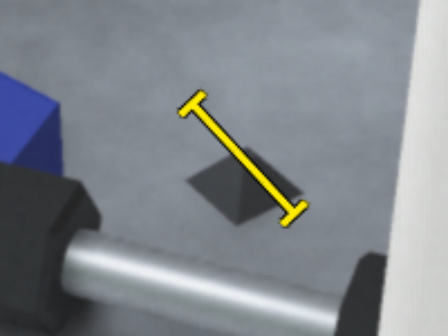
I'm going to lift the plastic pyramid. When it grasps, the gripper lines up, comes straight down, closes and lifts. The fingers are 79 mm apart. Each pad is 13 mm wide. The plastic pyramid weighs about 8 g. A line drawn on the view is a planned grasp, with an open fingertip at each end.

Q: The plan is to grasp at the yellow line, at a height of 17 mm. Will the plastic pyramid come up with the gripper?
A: No
